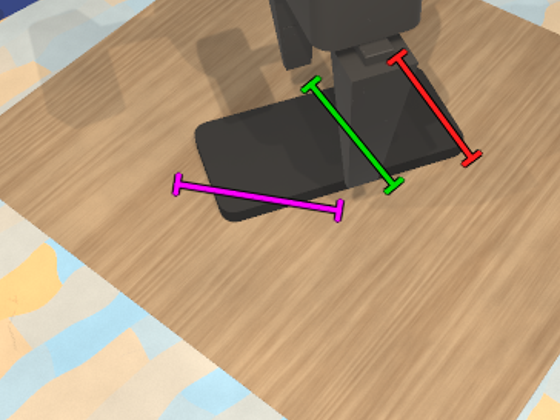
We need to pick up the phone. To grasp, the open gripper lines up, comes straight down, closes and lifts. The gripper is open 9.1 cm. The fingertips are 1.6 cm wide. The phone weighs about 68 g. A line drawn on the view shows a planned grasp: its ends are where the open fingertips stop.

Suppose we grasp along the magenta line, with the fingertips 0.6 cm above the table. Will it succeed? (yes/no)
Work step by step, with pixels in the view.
Open fingertips: [177, 184] and [339, 210]
Way in: clear.
The fingers overlap it by 0.3 cm from their tips.
They meet a corner or a slope.
That's too steep for friction to hold.
Answer: no
